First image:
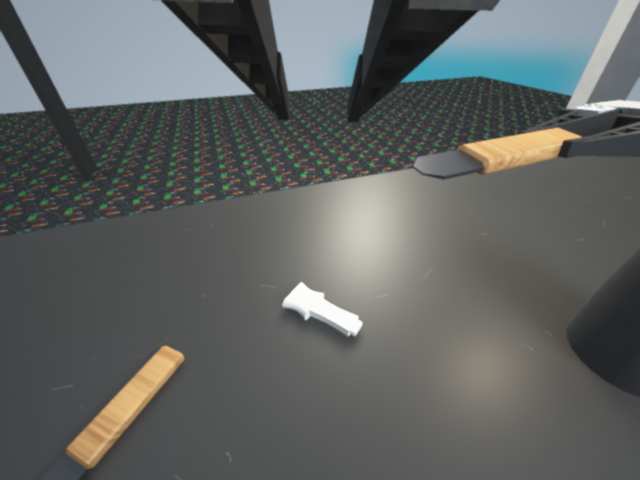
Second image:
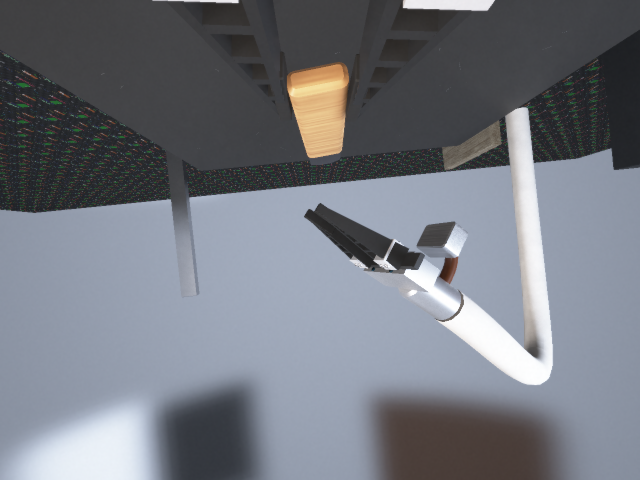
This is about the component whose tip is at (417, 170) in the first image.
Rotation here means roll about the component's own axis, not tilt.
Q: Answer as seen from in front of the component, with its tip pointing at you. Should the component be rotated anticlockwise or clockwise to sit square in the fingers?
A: anticlockwise
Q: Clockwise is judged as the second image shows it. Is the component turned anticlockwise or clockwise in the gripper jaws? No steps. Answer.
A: anticlockwise
